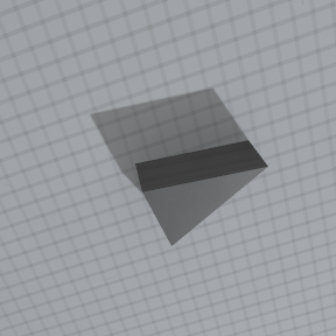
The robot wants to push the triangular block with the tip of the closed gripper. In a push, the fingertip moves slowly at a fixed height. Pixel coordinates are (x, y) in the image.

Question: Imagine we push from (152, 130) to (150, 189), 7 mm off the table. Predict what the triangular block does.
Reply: It slides, and turns counterclockwise by about 45° (seen from above).
